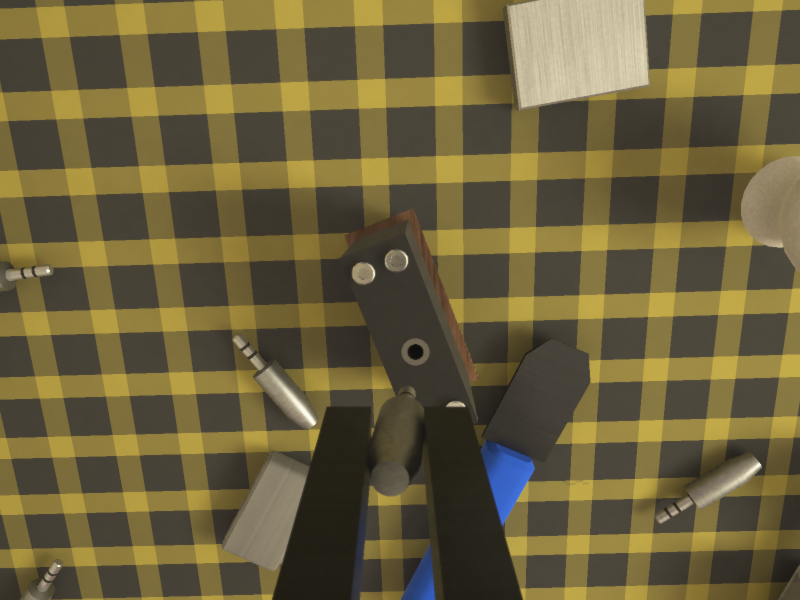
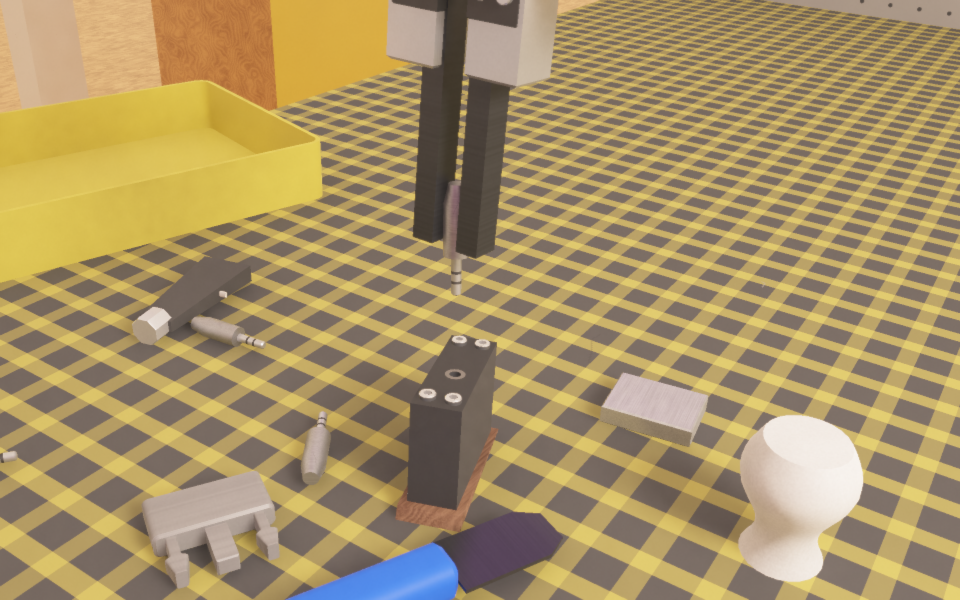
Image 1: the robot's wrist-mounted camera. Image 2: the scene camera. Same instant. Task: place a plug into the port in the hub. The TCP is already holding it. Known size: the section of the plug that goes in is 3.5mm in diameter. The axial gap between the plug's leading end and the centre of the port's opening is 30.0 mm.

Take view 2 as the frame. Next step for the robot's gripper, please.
Shift the plug 1.2 mm to the right and 0.8 mm nearer to the camera. Then slide it straight in.
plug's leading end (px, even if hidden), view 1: (407, 392)
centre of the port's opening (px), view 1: (415, 351)
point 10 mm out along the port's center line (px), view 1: (415, 363)
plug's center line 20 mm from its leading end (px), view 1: (399, 430)
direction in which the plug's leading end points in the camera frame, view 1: [0.08, -0.20, 0.98]
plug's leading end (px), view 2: (455, 294)
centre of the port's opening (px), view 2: (455, 374)
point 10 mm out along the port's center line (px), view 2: (456, 348)
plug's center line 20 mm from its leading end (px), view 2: (456, 237)
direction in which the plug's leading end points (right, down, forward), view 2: [-0.02, 0.93, 0.38]
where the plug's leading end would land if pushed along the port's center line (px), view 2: (451, 373)
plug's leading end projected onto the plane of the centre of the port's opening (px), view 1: (410, 351)
